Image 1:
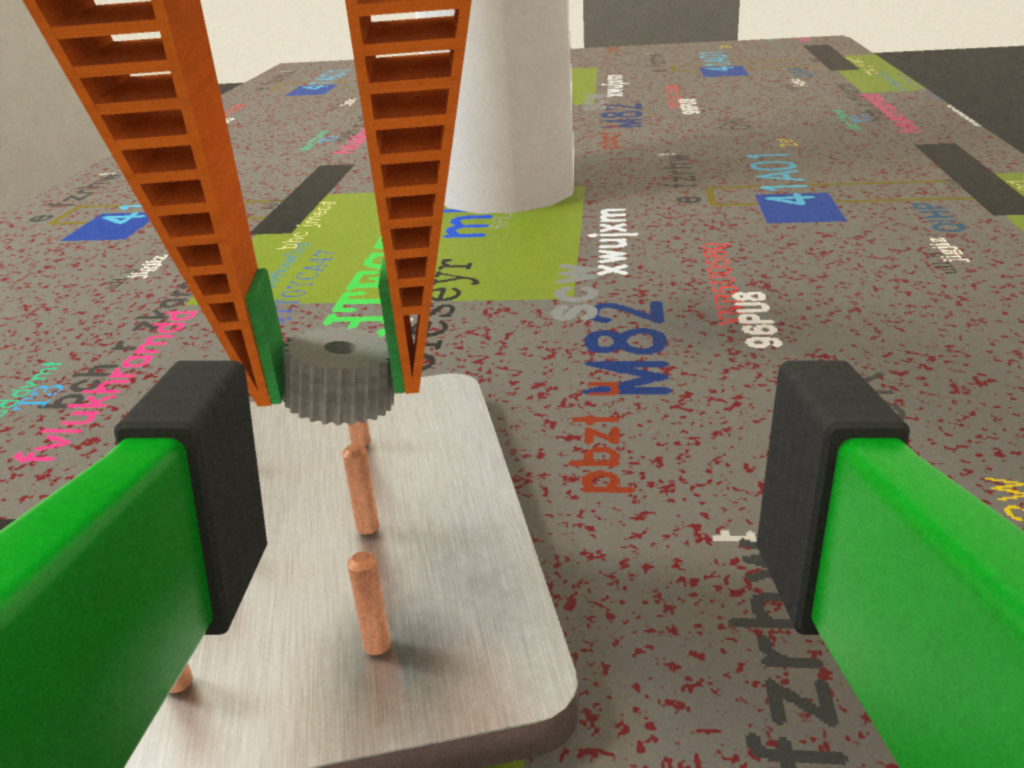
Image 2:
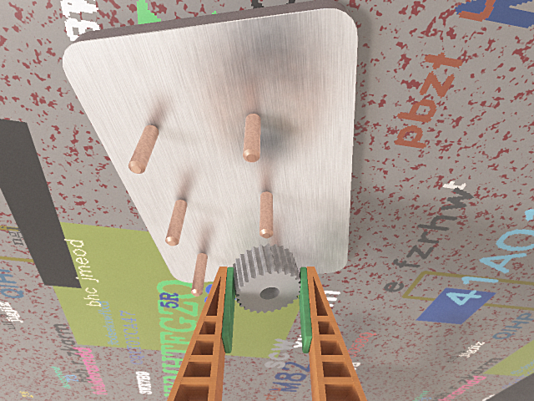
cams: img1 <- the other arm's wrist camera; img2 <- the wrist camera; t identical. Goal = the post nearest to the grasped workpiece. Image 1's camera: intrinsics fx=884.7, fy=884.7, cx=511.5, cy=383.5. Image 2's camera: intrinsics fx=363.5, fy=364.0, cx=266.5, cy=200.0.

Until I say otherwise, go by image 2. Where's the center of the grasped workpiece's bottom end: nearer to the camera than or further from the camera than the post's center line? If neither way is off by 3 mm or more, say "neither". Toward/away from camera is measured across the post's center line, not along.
neither
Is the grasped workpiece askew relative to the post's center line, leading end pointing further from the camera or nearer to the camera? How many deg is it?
Further, 4°
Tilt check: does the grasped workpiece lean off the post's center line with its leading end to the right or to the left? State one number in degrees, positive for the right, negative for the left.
-10
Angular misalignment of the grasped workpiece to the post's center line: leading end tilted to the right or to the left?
Left
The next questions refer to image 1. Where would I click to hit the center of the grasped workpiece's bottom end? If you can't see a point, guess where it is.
(339, 399)
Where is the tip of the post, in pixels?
(353, 447)
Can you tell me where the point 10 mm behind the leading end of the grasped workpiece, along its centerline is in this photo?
(340, 358)
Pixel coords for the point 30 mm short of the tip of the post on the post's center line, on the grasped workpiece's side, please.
(332, 329)
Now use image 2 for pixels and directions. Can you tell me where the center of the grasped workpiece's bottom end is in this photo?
(263, 265)
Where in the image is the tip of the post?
(266, 235)
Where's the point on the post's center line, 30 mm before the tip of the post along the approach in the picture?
(266, 302)
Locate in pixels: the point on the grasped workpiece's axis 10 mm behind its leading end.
(268, 287)
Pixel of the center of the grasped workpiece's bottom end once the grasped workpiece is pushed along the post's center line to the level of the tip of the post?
(263, 238)
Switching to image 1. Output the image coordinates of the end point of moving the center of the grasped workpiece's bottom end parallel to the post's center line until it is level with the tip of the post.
(348, 451)
